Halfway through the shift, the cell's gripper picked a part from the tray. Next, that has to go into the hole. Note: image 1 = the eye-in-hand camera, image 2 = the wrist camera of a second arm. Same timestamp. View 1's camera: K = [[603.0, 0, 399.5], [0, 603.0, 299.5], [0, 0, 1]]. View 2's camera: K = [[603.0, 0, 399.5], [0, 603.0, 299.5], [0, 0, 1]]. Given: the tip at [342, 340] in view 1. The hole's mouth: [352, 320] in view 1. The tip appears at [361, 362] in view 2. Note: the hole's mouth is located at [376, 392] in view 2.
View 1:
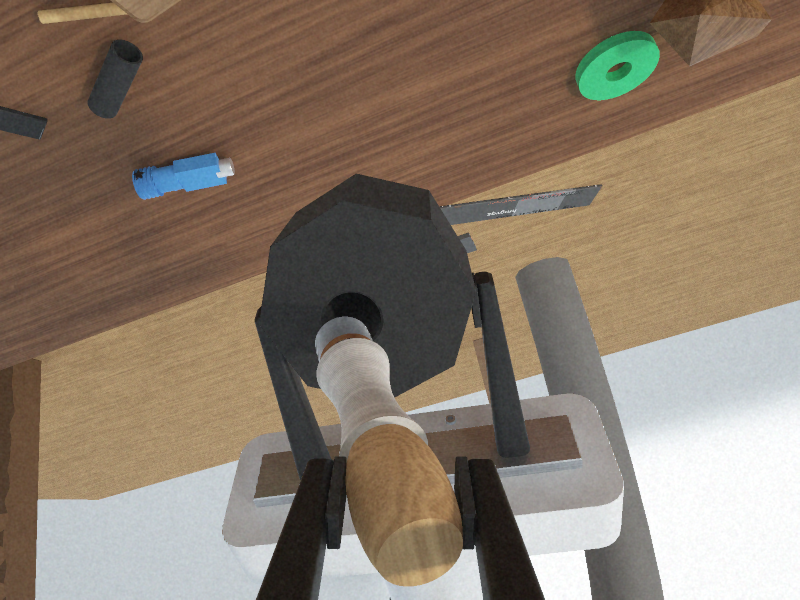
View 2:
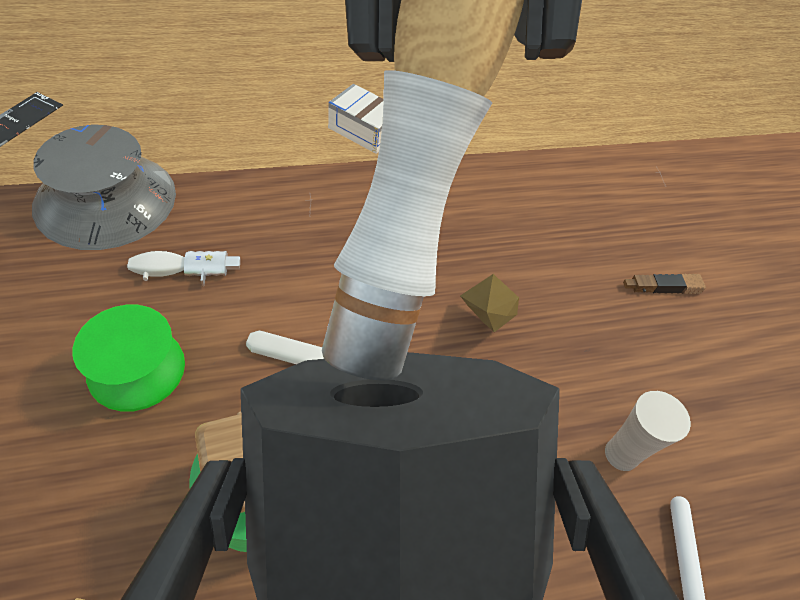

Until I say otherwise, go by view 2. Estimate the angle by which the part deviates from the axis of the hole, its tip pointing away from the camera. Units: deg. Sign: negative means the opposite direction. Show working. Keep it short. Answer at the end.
If it were straight, the part would be seen about 76° from end-on
It's seen about 70° from end-on
Its back end leans 76 - 70 = 6° nearer to the camera, so its tip points further from the camera
=> 6

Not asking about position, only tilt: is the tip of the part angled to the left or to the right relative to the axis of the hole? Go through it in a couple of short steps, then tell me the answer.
Tip at [361, 362]
50 mm back along its center line: [432, 108]
If it were straight, that would be at [358, 101]
The difference has a component of 72.5 px to the right
At about 5.46 px/mm, that's 72.5 / 5.46 = 13.3 mm
Its back end leans asin(13.3 / 50) = 15° that way, so its tip points to the left
=> left

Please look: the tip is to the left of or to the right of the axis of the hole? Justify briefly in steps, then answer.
Tip at [361, 362], hole at [376, 392]
Gap along the axis ≈ 6.9 mm
Pushed straight in, it lands at [361, 396]
Its miss has a component of 15.3 px to the left
Scale that way ≈ 4.95 px/mm
Offset = 15.3 / 4.95 = 3.1 mm
=> left

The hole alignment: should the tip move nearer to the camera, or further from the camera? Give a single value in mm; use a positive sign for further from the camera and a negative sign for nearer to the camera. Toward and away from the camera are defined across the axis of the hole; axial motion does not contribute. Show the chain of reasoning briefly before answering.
View 2: tip at [361, 362], hole at [376, 392]
View 1: tip at [342, 340], hole at [352, 320]
Let g be the gap along the axis, d the offset away from view 2's camera, and s the offset to the right in view 2
s ≈ -3.1 mm
In view 2 it looks 5.7 mm out along the axis: 0.96 g + 0.29 d = 5.7
In view 1 it looks 6.6 mm out along the axis: 0.42 g - 0.81 d - 0.41 s = 6.6
Solving: g = 6.9 mm, d = -3.0 mm
=> 3.0
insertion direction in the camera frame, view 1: [0.03, -0.38, 0.92]
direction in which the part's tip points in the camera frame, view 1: [-0.25, -0.40, 0.88]
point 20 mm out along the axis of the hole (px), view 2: [376, 295]
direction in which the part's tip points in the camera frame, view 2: [-0.27, 0.94, 0.22]
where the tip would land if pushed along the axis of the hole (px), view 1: [344, 330]
